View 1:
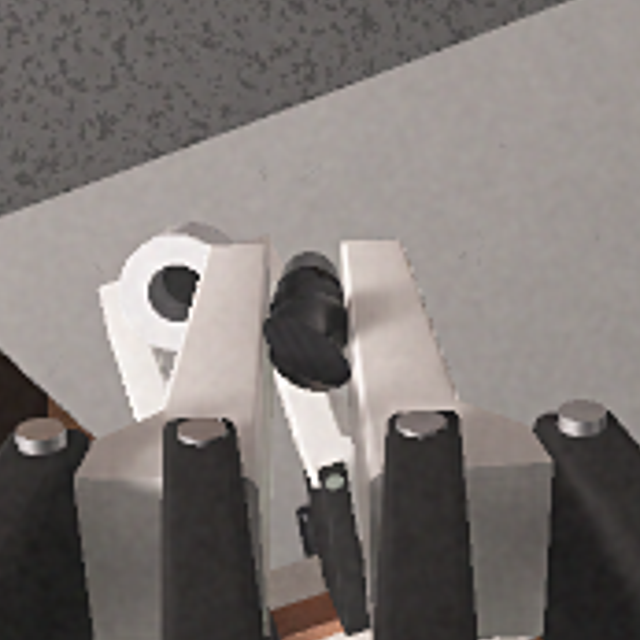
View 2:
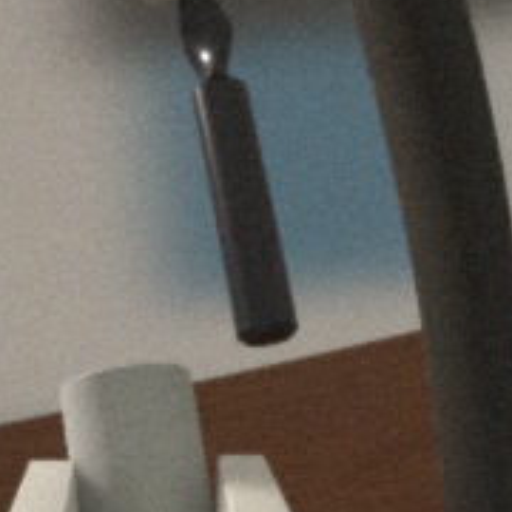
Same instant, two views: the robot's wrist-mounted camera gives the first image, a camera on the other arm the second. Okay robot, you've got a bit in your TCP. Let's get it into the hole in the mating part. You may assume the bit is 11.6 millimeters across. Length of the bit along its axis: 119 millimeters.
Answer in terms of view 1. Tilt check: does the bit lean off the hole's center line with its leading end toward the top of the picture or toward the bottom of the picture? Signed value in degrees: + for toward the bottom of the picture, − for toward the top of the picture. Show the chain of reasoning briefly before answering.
Leading end at (309, 280)
50 mm back along its center line: (309, 300)
If it were straight, that would be at (311, 312)
The difference has a component of 11.8 px toward the top of the picture
At about 6.03 px/mm, that's 11.8 / 6.03 = 2.0 mm
Its tail end leans asin(2.0 / 50) = 2° that way, so its leading end points toward the bottom of the picture
=> 2

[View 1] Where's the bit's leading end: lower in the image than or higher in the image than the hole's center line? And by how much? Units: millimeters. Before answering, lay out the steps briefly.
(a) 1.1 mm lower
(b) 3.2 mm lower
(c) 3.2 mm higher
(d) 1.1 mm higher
Leading end at (309, 280), hole at (176, 293)
Gap along the axis ≈ 2.4 mm
Pushed straight in, it lands at (309, 278)
Its miss has a component of 15.4 px toward the top of the picture
Scale that way ≈ 4.84 px/mm
Offset = 15.4 / 4.84 = 3.2 mm
=> c

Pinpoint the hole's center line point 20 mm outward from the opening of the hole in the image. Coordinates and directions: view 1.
(166, 305)

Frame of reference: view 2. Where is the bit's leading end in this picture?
(268, 338)

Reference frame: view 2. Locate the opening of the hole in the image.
(125, 380)

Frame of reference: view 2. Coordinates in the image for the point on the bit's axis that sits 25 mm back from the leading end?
(244, 215)

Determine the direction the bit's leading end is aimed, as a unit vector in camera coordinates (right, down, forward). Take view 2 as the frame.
[0.15, 0.92, -0.35]

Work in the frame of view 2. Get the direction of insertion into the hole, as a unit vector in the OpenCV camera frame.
[0.15, 0.94, -0.31]

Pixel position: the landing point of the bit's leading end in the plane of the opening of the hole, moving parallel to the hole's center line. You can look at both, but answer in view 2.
(271, 351)
